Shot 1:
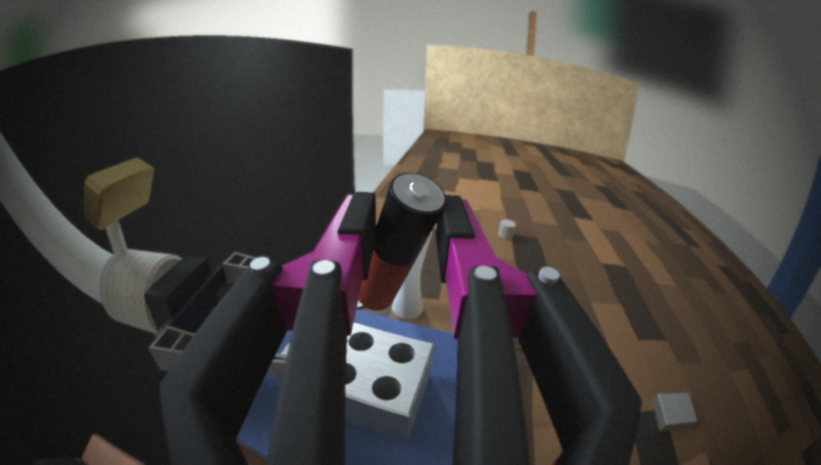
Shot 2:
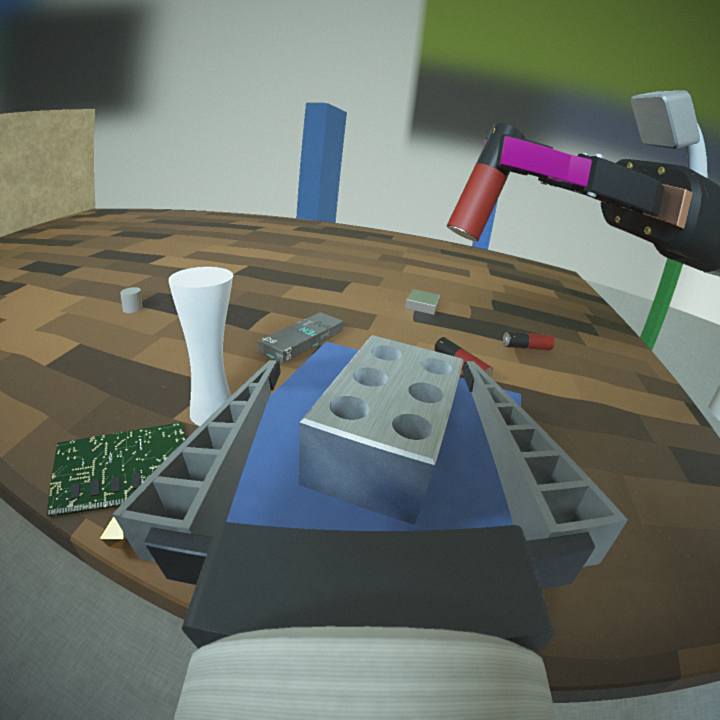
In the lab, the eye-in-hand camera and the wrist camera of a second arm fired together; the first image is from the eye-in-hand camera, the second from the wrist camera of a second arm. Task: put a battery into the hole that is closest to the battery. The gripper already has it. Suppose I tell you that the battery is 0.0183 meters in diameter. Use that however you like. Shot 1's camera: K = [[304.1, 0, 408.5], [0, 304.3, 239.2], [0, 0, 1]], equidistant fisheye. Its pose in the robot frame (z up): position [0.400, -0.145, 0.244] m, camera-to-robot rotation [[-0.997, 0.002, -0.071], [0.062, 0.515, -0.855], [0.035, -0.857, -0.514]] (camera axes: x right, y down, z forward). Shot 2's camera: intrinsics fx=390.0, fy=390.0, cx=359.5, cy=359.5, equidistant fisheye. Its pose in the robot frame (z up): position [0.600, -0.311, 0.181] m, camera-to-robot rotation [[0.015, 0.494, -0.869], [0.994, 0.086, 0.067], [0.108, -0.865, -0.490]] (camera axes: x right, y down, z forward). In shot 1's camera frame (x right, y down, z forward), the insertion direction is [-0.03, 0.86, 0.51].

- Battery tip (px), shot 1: [375, 293]
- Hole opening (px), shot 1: [386, 387]
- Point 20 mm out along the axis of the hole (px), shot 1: [385, 371]
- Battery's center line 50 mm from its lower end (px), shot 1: [405, 223]
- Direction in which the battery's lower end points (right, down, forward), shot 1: [-0.29, 0.61, 0.74]
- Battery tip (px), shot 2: [462, 233]
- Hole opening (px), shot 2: [436, 366]
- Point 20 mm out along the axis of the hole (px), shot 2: [443, 336]
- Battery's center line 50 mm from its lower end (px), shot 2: [499, 153]
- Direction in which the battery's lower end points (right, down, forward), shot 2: [-0.42, 0.88, 0.22]
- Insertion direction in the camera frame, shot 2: [-0.11, 0.87, 0.49]
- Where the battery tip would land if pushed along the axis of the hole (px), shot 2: [433, 369]
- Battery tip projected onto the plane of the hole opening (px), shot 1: [380, 385]
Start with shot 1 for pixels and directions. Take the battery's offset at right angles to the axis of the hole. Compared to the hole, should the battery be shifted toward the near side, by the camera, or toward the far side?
Toward the near side, 2.5 mm.
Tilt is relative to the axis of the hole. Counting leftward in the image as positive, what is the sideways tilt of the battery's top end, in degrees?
-13°
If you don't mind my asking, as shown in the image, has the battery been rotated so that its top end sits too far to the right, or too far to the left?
Its top end sits 13° too far to the right.
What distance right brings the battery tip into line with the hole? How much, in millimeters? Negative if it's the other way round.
+3.9
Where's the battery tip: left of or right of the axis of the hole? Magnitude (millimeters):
Left, 3.9 mm
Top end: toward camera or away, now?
toward
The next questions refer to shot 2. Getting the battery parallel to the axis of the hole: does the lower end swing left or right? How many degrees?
Right, 14°
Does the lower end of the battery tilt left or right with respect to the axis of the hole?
Left
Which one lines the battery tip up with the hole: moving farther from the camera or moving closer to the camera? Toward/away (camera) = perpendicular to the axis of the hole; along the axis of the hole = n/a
Farther
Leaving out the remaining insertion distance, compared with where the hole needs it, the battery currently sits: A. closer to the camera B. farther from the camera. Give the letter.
A
